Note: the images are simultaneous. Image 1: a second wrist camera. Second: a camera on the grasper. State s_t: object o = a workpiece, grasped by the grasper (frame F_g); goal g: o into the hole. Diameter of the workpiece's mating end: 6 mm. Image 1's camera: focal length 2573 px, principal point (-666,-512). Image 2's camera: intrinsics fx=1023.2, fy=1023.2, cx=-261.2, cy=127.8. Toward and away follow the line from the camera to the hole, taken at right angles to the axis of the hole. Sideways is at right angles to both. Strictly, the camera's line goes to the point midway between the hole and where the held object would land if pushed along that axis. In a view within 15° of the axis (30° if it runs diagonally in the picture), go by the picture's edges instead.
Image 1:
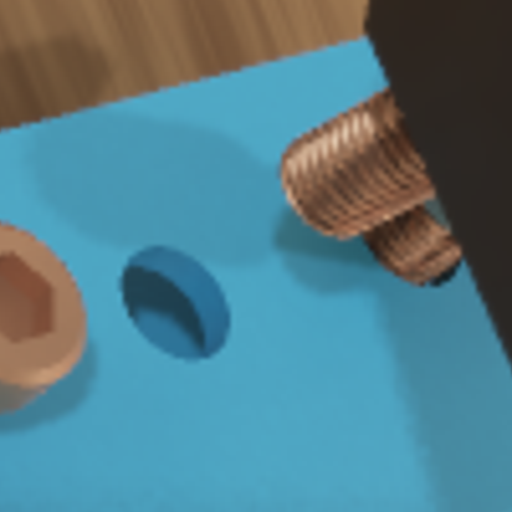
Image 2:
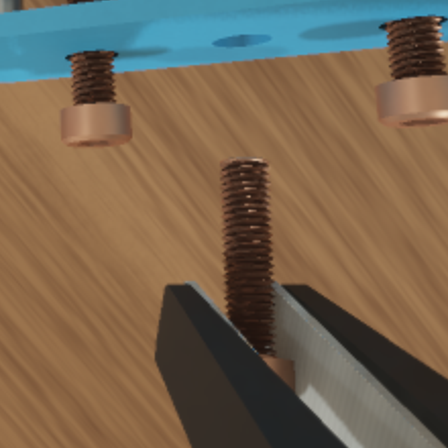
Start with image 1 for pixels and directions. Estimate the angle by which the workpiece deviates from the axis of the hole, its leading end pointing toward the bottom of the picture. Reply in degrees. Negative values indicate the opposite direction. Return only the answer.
-6
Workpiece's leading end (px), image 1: (322,188)
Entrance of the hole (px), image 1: (175,302)
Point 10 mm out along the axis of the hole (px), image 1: (259,236)
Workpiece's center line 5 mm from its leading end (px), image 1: (378,158)
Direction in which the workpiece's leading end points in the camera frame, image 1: [-0.31, 0.54, 0.78]
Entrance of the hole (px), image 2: (241,40)
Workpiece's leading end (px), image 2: (244,161)
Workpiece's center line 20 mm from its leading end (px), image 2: (250,317)
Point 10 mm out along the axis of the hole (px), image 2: (248,115)
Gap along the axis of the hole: 15.9 mm
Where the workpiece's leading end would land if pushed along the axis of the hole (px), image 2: (234,41)
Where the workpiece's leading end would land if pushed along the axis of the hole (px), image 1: (185,297)
